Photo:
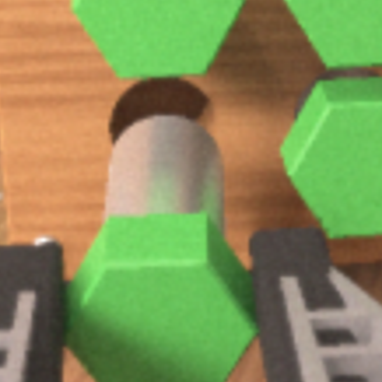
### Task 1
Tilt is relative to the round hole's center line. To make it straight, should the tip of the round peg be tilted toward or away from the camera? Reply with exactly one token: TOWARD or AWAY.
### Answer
AWAY

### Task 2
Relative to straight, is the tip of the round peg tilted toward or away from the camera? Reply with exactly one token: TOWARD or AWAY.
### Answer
TOWARD

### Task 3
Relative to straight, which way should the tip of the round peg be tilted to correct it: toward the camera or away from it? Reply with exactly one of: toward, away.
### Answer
away

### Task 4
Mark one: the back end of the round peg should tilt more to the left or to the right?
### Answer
right

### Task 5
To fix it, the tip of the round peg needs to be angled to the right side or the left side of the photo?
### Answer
It needs to be angled to the left side.

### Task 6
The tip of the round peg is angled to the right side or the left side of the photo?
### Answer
It is angled to the right side.
